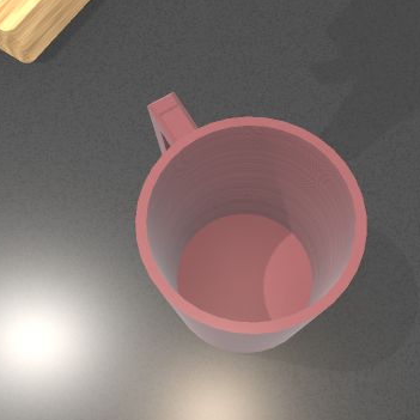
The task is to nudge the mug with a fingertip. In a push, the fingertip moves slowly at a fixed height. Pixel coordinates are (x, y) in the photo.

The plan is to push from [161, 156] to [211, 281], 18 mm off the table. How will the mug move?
It slides, and turns counterclockwise by about 20° (seen from above).
